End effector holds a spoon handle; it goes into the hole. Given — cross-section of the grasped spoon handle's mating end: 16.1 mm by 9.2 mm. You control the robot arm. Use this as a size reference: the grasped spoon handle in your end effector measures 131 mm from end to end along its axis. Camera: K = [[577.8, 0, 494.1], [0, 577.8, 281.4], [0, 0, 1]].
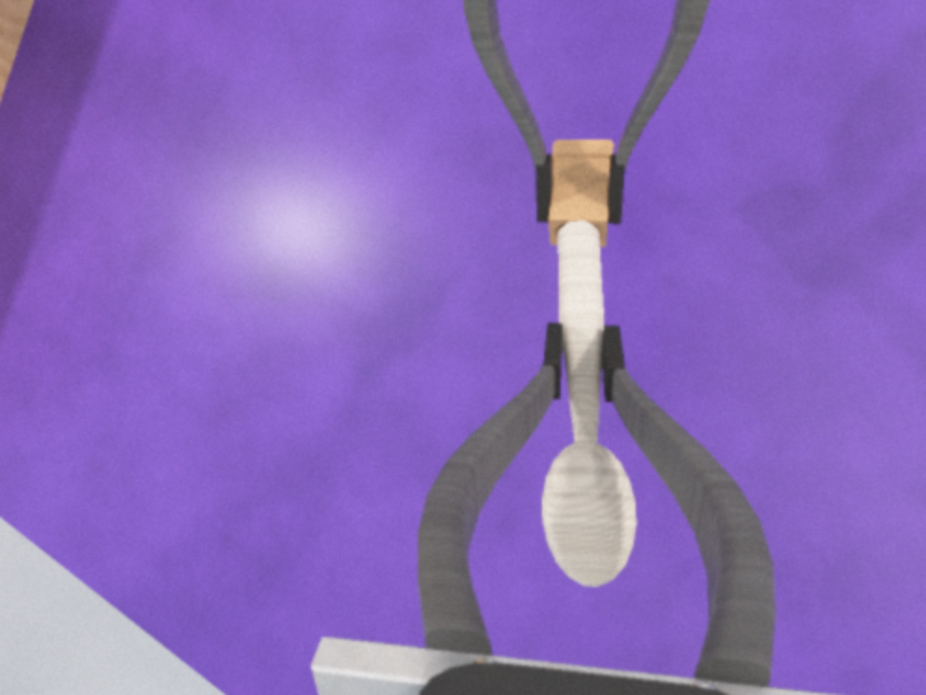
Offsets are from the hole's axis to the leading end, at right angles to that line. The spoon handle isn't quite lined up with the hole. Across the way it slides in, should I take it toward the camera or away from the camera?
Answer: away

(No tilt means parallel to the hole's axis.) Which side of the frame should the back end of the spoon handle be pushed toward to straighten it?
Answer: Left

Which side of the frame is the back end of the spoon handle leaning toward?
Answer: Right
